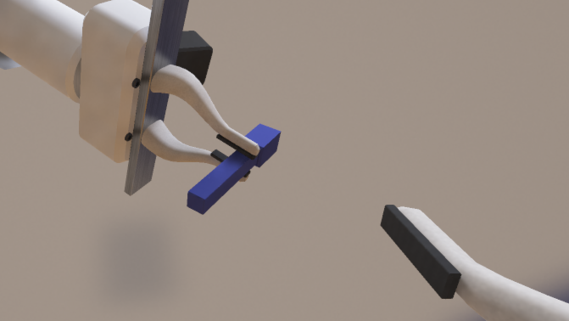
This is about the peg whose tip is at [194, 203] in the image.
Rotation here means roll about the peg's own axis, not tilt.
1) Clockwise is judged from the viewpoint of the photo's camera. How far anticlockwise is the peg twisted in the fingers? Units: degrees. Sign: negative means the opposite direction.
+11
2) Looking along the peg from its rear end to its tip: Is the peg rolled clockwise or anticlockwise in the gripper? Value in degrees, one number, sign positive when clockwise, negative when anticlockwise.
+11
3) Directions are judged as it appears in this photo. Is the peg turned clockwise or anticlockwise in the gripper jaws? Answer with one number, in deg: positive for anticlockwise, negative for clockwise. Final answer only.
+11
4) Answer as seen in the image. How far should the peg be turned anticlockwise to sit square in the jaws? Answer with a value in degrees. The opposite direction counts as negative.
-11
